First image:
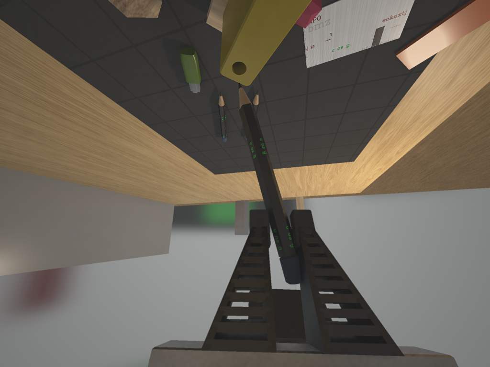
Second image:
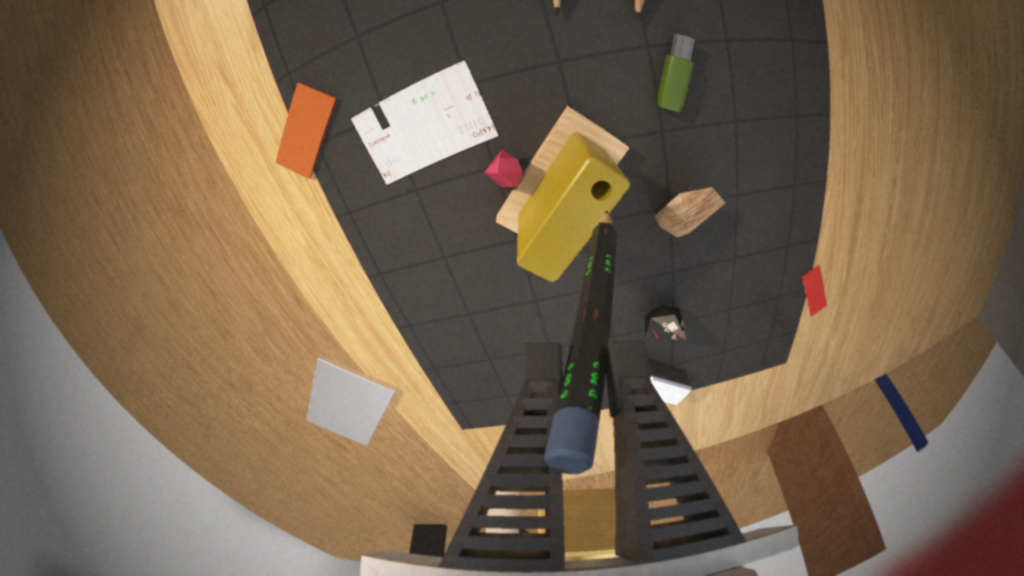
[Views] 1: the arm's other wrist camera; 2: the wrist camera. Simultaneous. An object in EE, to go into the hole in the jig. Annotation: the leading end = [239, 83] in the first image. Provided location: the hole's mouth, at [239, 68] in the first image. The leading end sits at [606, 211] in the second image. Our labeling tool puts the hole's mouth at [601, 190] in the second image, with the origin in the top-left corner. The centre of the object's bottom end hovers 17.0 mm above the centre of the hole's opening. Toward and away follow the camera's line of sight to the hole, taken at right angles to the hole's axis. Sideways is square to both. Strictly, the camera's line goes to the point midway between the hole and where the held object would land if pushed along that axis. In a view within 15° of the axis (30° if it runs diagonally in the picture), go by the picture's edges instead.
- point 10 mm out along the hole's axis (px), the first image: [238, 79]
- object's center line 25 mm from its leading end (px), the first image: [247, 113]
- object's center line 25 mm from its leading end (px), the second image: [604, 236]
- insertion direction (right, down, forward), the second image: [0.02, -0.58, 0.81]
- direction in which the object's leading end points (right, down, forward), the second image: [0.26, -0.57, 0.78]
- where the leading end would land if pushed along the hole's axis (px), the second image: [600, 197]
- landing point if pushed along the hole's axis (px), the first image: [239, 63]
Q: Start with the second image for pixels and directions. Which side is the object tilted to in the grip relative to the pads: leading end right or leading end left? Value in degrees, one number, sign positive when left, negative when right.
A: -13.7
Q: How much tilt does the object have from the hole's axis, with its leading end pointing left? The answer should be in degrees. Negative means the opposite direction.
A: -12.0
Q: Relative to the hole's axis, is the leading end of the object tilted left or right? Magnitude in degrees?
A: 12.0 degrees right
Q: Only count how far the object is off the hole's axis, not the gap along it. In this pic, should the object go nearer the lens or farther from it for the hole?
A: Nearer
